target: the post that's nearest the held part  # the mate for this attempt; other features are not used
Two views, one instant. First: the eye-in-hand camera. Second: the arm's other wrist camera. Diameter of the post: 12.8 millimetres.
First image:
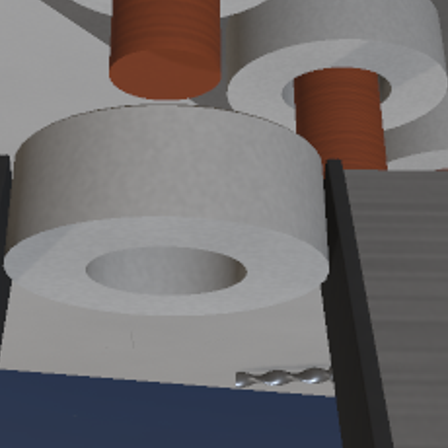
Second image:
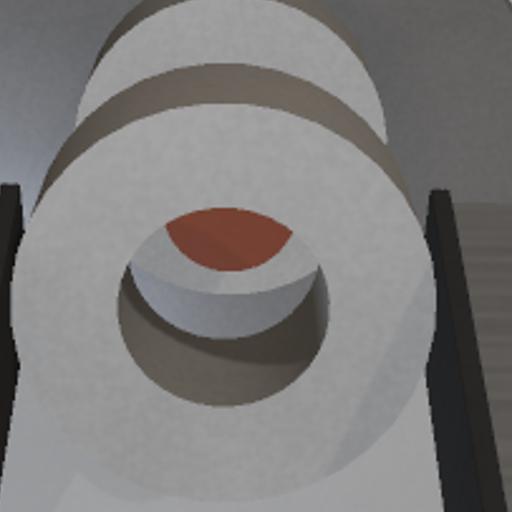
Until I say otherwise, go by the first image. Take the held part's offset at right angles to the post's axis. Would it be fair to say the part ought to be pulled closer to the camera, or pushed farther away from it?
pulled
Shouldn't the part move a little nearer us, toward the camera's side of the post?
Yes
